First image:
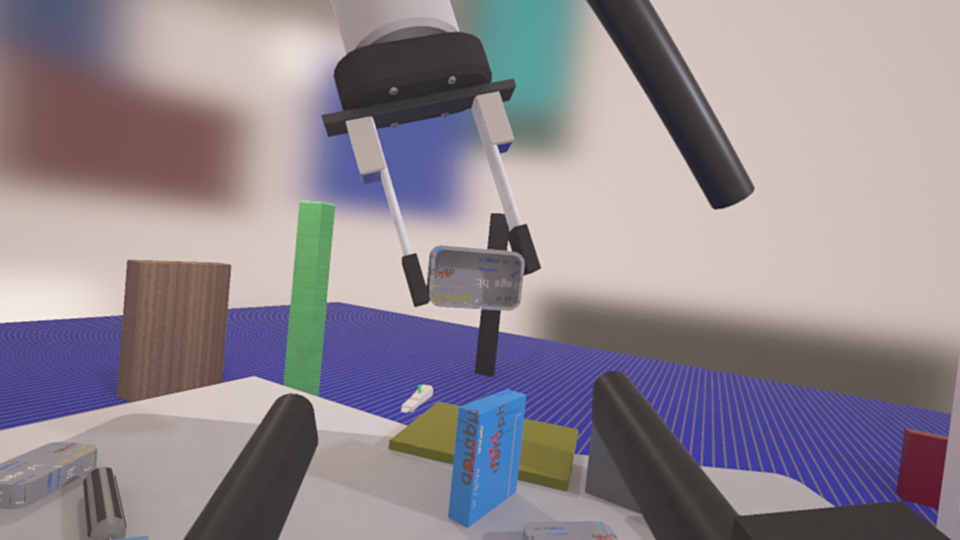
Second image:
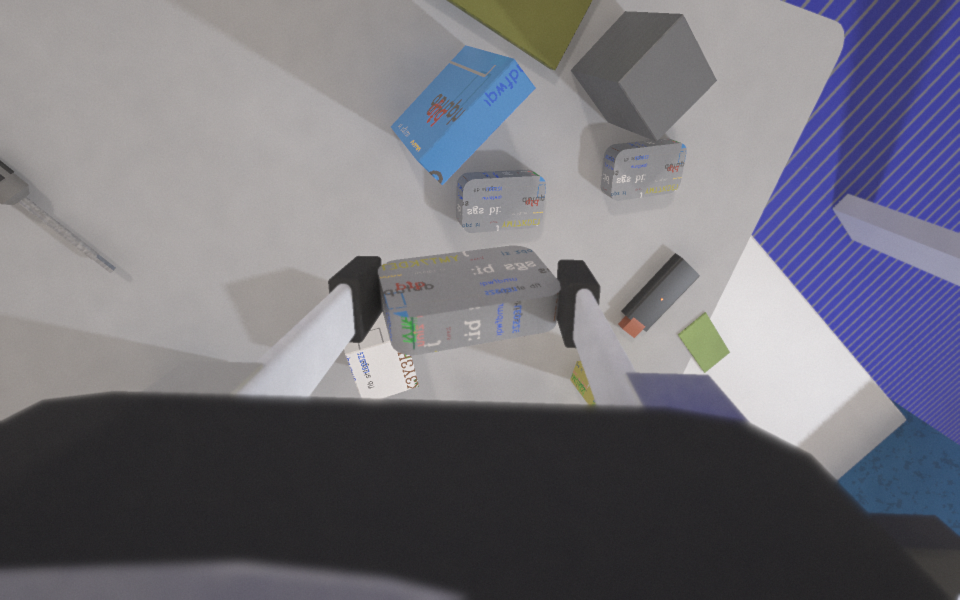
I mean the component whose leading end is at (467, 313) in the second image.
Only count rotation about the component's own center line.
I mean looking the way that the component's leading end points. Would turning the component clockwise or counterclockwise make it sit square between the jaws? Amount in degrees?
Clockwise, 20°
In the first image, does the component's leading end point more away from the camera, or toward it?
Toward
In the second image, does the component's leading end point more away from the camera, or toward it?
Away
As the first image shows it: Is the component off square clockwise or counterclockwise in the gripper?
Clockwise
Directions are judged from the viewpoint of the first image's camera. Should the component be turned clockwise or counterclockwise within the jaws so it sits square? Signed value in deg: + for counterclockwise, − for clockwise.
20
